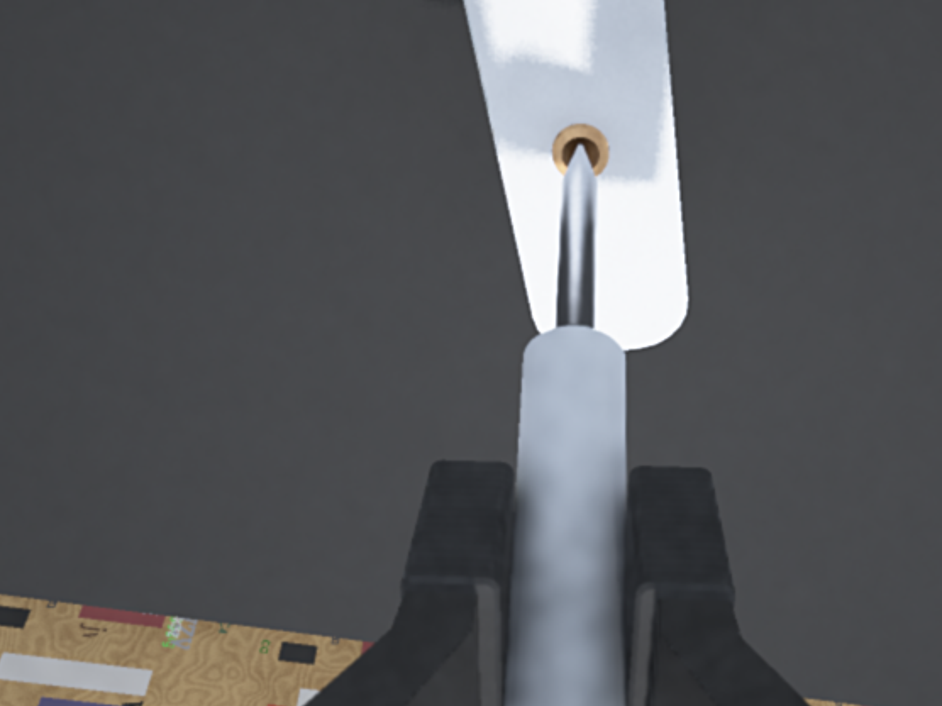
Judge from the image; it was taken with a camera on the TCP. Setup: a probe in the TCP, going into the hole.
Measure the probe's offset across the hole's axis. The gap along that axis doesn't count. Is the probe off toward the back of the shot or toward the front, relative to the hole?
Toward the front

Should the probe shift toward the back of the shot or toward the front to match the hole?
Toward the back

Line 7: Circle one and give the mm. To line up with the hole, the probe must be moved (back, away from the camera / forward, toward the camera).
Back, away from the camera, 4.0 mm

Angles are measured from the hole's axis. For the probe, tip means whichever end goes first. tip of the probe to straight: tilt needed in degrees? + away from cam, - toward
+12°

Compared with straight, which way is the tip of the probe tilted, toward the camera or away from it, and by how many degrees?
Toward the camera, 12°

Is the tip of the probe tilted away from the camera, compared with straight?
No
